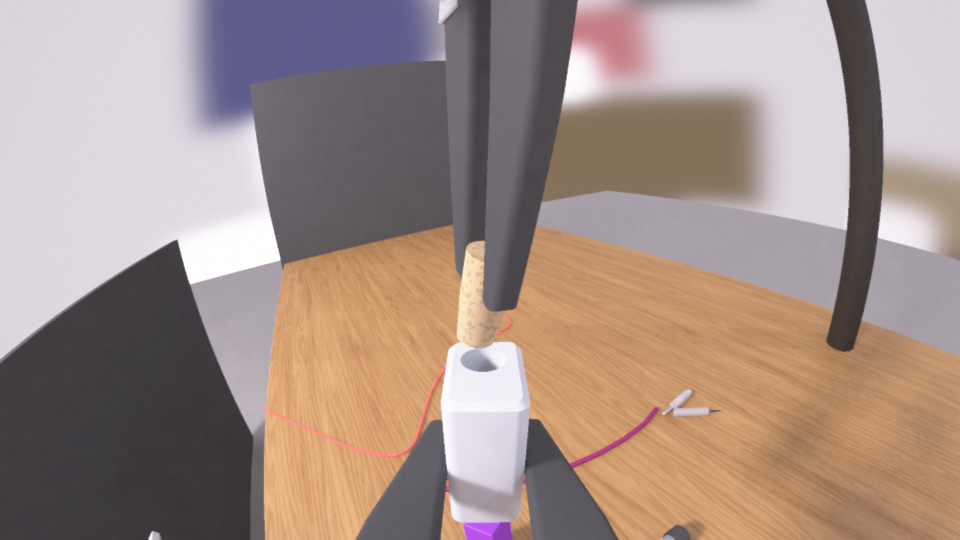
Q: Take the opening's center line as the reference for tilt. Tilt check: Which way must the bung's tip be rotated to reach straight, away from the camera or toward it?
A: The tip must be rotated 8° toward the camera.

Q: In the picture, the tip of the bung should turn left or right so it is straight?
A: right

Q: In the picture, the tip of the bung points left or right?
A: left

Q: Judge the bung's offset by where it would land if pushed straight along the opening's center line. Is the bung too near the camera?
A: Yes

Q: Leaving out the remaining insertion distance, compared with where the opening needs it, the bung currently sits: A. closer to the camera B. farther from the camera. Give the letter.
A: A

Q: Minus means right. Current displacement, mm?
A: 1.8 mm

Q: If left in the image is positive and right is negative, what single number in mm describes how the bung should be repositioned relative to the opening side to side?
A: -1.8 mm
